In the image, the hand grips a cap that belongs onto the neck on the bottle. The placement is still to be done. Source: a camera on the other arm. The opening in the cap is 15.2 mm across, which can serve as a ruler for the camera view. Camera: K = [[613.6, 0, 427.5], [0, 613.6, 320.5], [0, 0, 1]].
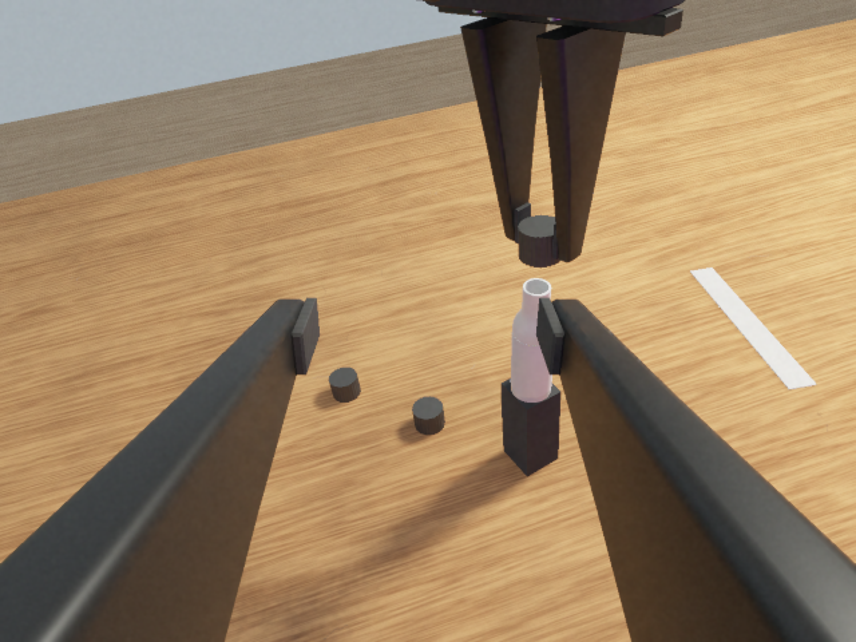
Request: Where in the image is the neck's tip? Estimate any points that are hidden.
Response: [536, 286]
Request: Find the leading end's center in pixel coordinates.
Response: [540, 255]
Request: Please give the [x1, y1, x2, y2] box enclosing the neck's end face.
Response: [522, 278, 551, 296]
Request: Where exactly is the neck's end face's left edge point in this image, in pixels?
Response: [522, 286]
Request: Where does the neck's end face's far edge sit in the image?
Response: [537, 278]
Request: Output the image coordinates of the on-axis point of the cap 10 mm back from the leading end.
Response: [540, 236]
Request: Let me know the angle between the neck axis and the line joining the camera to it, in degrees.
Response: 51
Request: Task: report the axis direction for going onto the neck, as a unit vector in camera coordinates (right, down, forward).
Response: [0.07, 0.73, 0.67]
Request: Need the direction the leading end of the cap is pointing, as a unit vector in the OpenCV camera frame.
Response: [0.11, 0.79, 0.60]
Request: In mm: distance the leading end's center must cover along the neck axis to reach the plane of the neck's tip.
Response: 17.3 mm
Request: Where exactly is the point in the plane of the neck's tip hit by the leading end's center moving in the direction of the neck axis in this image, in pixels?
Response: [538, 285]
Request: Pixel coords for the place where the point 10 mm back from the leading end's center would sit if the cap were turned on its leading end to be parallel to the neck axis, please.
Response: [541, 237]
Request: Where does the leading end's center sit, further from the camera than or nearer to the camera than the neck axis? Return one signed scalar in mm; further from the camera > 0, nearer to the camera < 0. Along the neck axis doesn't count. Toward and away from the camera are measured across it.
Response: 1.1
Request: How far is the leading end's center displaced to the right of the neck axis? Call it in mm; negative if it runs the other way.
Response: 0.8
